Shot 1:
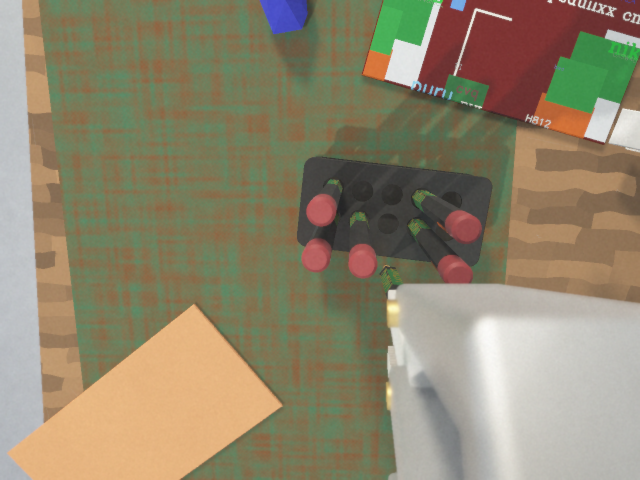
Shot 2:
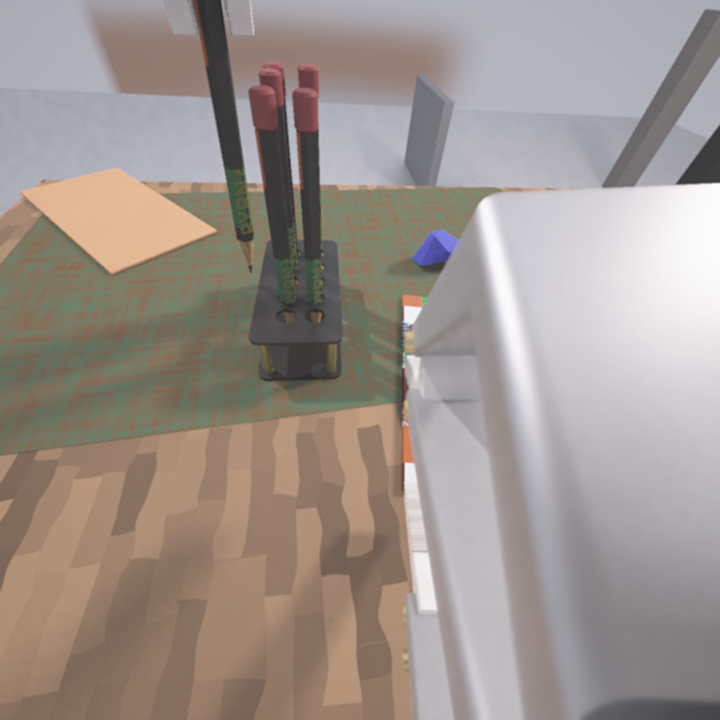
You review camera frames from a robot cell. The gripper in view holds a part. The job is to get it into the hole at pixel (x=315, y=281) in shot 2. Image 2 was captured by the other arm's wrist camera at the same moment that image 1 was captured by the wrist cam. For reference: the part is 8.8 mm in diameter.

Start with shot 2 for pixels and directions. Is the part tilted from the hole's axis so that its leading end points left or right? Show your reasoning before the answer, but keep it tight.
Leading end at (251, 272)
50 mm back along its center line: (235, 173)
If it were straight, that would be at (229, 172)
The difference has a component of 5.7 px right
At about 2.47 px/mm, that's 5.7 / 2.47 = 2.3 mm
Its back end leans asin(2.3 / 50) = 3° that way, so its leading end points left
Final answer: Left
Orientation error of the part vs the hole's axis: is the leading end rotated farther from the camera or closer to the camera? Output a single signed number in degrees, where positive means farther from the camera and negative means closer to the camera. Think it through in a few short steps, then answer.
Leading end at (251, 272)
50 mm back along its center line: (235, 173)
If it were straight, that would be at (229, 172)
The difference has a component of 0.6 px closer to the camera
At about 0.95 px/mm, that's 0.6 / 0.95 = 0.6 mm
Its back end leans asin(0.6 / 50) = 1° that way, so its leading end points farther from the camera
Final answer: 1
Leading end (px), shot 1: (385, 265)
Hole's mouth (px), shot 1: (392, 194)
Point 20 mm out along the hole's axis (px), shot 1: (396, 199)
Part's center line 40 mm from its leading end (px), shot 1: (393, 286)
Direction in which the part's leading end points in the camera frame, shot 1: [0.04, -0.14, 0.99]
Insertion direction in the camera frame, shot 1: [0.05, -0.19, 0.98]
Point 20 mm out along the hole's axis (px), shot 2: (313, 249)
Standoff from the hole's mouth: 6.2 mm
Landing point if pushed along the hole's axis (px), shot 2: (253, 282)
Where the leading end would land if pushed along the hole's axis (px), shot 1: (384, 262)
